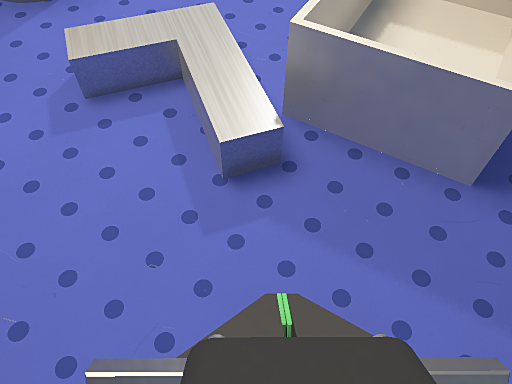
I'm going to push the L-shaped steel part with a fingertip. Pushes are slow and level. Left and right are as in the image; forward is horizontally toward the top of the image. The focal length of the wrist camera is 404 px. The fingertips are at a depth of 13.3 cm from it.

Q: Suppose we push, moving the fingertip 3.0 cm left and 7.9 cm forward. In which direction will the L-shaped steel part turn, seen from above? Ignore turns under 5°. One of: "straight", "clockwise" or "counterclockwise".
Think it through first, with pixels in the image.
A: The push goes from (281, 301) to (208, 129).
In the image, it goes mostly up.
The center of mass is at (185, 71).
The push's line passes through the center of mass.
Pushing up, through the center of mass, slides it with almost no turn.
Answer: straight

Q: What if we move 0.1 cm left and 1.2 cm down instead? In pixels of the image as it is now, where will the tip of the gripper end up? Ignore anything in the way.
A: (276, 314)

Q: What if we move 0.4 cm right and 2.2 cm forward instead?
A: (291, 243)

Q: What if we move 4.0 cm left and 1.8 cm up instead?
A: (149, 278)
